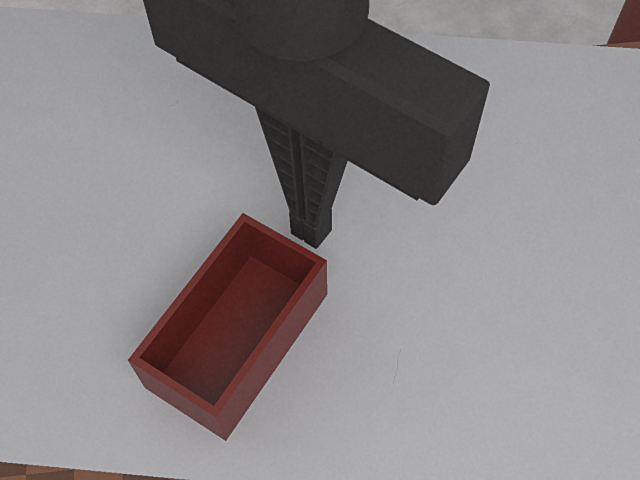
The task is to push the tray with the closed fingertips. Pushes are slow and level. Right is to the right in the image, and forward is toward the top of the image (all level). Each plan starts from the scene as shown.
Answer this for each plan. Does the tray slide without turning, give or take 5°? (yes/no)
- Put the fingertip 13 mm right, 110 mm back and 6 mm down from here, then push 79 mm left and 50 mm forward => no
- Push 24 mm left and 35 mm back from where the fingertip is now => yes
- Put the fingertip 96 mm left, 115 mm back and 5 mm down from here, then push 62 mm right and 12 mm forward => no
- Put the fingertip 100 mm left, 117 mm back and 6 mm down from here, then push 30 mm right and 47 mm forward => no
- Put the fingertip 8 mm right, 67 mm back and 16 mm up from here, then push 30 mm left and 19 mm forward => no
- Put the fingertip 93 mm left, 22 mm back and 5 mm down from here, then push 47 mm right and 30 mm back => yes
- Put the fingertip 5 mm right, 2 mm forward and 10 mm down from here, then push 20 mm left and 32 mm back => yes
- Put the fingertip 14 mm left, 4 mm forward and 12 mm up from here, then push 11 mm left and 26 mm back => yes
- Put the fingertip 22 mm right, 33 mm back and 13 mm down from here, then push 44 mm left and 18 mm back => no
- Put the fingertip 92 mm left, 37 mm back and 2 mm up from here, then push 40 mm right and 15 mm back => yes
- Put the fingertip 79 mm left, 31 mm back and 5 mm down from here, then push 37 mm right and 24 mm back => yes
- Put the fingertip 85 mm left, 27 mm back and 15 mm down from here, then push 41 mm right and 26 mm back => yes
